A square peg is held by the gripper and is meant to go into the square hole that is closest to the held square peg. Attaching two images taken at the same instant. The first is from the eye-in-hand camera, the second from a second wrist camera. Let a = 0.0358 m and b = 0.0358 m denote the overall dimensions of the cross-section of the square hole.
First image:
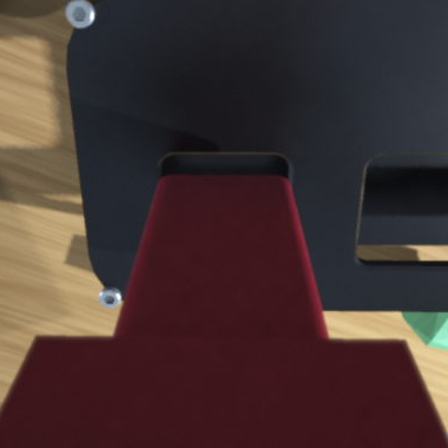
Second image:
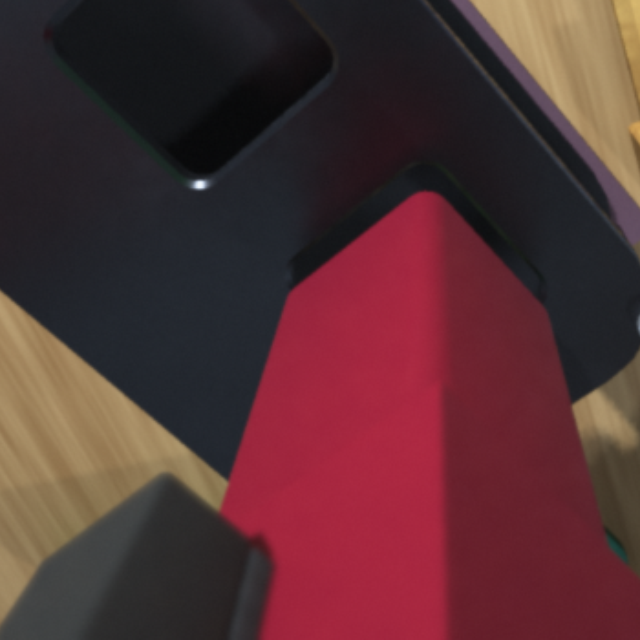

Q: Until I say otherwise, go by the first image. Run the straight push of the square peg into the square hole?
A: Yes. It's lined up and straight, so push it straight in.
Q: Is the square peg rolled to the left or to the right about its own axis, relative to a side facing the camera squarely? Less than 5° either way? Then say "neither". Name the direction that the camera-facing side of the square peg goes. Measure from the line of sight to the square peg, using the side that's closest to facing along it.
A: neither
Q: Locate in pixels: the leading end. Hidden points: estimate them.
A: [223, 233]
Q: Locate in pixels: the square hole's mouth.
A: [224, 213]
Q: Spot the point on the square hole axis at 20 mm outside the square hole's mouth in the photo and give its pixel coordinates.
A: [223, 252]
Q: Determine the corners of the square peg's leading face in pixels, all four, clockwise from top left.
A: [156, 174], [291, 175], [285, 287], [162, 286]
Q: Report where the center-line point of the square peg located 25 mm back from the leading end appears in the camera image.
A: [222, 291]
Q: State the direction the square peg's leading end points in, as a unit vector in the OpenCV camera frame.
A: [0.02, -0.39, 0.92]
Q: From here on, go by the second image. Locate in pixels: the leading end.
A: [417, 312]
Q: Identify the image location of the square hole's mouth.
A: [416, 284]
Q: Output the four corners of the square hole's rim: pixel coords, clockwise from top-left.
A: [279, 273], [427, 155], [552, 294], [406, 396]
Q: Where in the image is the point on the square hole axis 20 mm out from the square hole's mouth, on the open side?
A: [414, 344]
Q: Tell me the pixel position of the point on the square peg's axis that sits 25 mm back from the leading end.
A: [415, 402]
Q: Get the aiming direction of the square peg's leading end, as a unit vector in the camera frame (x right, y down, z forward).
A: [0.02, -0.39, 0.92]
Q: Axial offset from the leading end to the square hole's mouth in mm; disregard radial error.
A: 10.4 mm
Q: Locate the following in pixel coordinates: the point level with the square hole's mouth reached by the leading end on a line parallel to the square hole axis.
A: [418, 283]
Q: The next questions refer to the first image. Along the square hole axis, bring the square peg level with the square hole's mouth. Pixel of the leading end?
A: [224, 214]
